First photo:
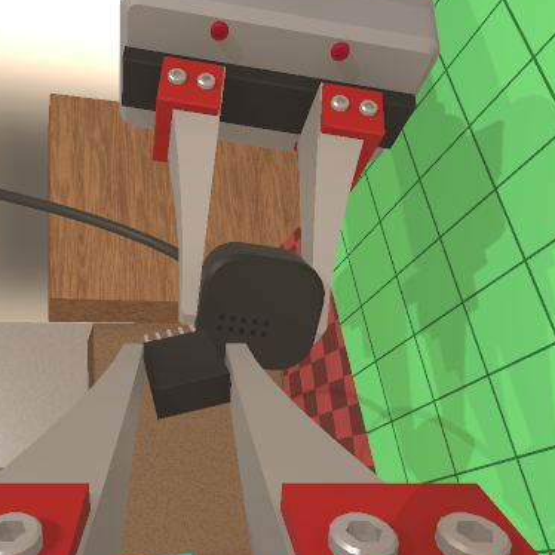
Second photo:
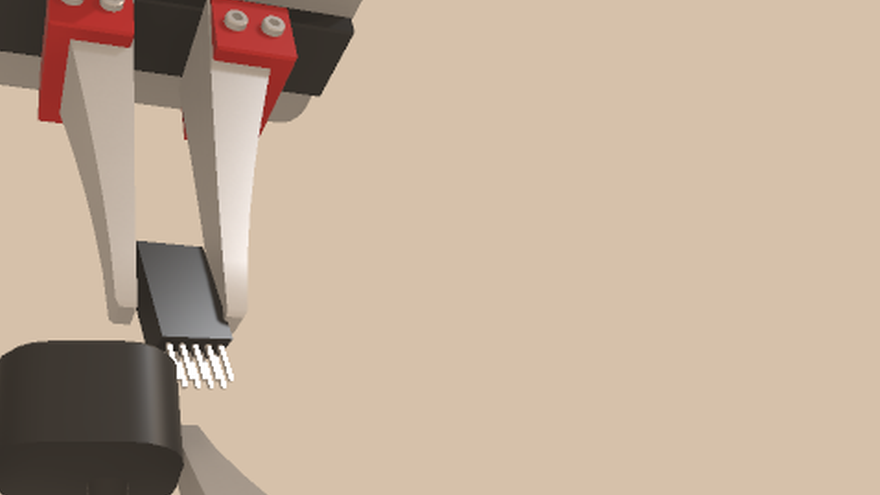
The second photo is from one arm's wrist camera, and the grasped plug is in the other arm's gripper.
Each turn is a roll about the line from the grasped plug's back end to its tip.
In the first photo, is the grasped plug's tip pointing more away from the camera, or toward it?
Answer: away
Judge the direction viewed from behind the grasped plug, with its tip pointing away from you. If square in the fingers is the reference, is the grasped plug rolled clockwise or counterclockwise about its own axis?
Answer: counterclockwise
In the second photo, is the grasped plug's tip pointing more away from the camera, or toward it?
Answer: toward
